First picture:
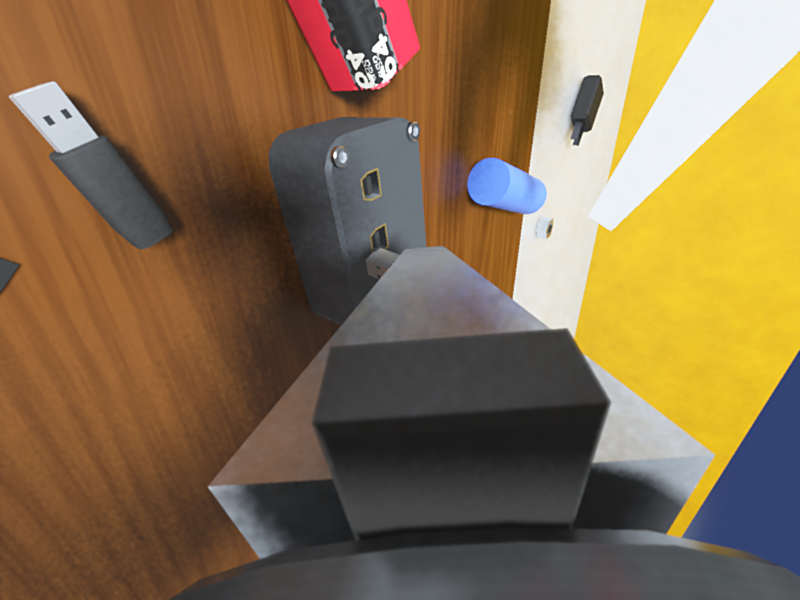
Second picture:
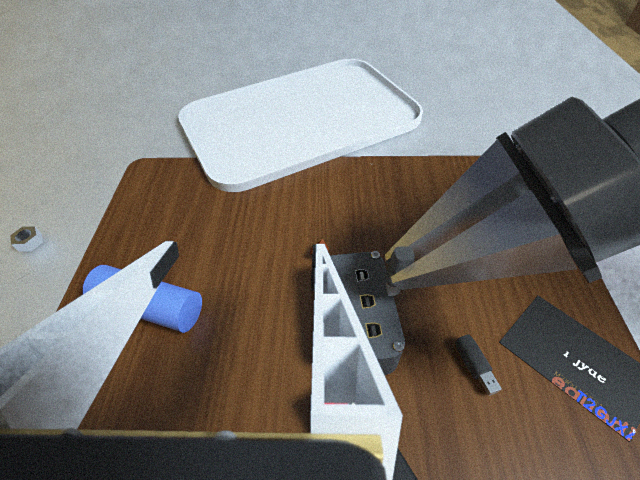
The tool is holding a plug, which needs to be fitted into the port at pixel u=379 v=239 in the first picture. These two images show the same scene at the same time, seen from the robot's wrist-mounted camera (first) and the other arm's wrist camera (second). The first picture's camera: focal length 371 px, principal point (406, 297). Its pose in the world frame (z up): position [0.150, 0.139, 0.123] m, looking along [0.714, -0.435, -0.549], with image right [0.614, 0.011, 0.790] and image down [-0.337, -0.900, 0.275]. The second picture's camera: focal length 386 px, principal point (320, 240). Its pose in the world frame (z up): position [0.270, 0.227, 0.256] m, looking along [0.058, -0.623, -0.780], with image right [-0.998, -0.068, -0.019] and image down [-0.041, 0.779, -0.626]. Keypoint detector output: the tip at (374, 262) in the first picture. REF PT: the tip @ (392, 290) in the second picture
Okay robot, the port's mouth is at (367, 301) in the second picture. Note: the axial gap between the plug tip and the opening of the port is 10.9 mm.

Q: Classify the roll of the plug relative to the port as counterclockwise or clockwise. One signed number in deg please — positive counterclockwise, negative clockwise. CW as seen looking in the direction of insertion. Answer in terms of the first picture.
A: 0
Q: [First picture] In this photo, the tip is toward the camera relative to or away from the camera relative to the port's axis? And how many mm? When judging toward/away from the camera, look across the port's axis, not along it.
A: toward, 12.6 mm
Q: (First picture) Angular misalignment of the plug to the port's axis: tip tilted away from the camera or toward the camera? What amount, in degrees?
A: away, 2°
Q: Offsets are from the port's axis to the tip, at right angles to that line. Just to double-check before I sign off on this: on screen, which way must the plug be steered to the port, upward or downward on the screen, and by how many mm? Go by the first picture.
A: Upward, 8.3 mm
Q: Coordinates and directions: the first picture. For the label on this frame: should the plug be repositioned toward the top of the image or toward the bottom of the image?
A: Top
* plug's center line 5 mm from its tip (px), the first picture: (384, 266)
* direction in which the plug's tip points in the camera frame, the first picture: [-0.75, -0.33, 0.57]
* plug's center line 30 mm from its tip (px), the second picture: (401, 261)
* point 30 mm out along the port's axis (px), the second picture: (371, 275)
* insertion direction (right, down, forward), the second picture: [0.02, 0.63, 0.78]
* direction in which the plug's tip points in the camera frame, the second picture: [-0.04, 0.66, 0.75]
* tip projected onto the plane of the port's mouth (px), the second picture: (390, 299)
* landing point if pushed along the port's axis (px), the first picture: (351, 255)
